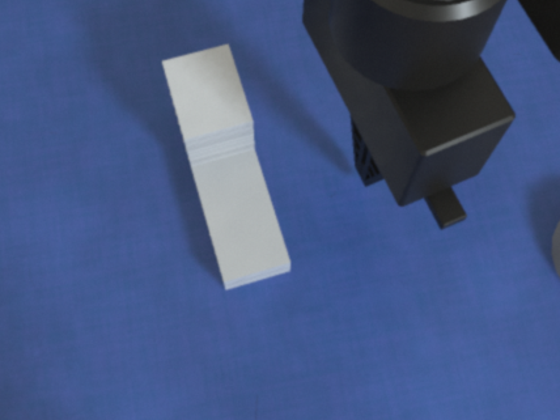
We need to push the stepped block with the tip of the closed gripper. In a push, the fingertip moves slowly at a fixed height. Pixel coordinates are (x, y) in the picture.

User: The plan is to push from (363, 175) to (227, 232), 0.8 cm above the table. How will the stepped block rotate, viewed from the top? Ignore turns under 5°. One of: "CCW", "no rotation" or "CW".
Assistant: CW
